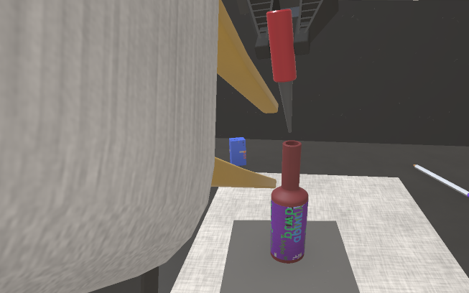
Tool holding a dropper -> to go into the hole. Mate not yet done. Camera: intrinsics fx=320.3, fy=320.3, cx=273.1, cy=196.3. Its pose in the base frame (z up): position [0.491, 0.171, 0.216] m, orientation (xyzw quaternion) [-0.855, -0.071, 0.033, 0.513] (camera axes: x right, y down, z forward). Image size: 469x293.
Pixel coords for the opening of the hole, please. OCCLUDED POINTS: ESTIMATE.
[292, 143]

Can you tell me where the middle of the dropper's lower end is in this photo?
[290, 132]

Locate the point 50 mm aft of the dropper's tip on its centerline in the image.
[284, 68]

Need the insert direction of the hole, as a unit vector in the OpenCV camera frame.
[-0.02, 0.88, 0.47]

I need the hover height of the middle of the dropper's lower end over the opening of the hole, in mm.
13.1 mm

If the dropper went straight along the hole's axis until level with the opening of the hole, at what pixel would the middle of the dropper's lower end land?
[289, 147]

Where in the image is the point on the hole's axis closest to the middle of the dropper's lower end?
[292, 128]

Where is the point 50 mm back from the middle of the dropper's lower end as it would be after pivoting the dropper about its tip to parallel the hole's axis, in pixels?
[292, 68]

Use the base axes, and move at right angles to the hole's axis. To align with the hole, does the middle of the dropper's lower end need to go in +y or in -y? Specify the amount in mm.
Unclear from this view: probably between 2.0 mm +y and 14.0 mm +y. I'd look again from closer, or from another side.

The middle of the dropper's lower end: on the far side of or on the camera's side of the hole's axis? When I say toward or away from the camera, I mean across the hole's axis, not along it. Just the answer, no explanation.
Camera's side

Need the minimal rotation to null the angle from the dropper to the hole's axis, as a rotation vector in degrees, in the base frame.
[-2, 7, 0]

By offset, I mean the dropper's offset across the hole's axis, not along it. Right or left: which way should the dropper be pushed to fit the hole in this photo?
It should be pushed to the right.

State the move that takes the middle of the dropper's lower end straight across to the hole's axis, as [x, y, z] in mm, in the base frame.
[1.1, 11.5, 0.0]

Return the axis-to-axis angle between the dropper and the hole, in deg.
8 deg
